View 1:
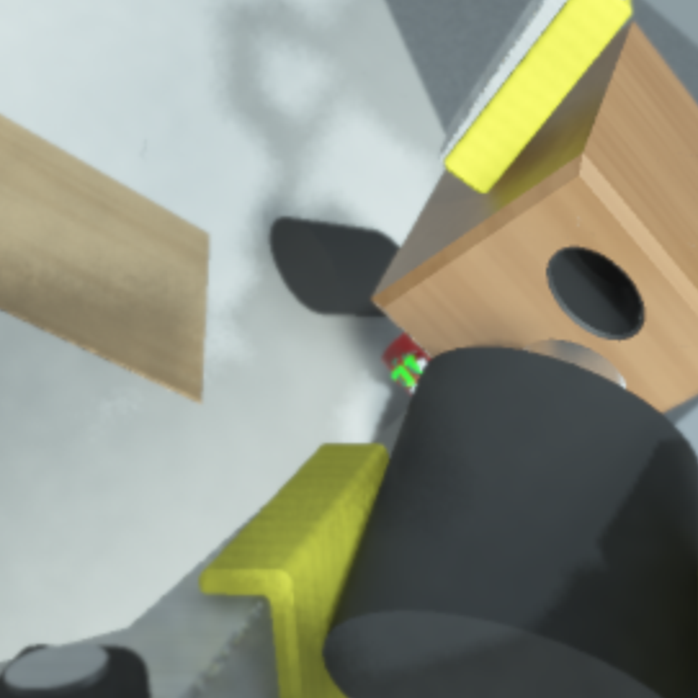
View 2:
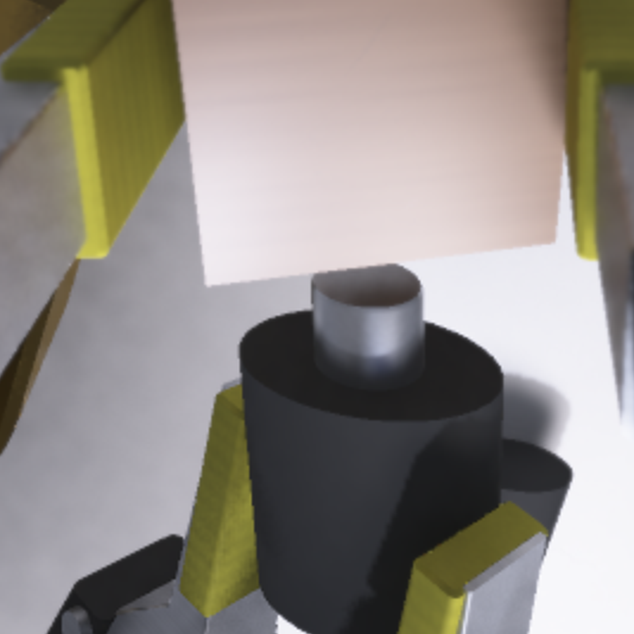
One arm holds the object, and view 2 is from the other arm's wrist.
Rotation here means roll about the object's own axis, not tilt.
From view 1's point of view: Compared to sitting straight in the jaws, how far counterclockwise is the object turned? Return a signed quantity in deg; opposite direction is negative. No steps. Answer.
-28

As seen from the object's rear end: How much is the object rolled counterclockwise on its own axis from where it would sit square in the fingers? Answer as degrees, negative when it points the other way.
-28

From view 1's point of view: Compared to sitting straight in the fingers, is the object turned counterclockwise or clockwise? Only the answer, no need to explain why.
Clockwise

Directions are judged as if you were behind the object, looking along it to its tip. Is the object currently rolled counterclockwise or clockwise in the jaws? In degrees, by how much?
28° clockwise
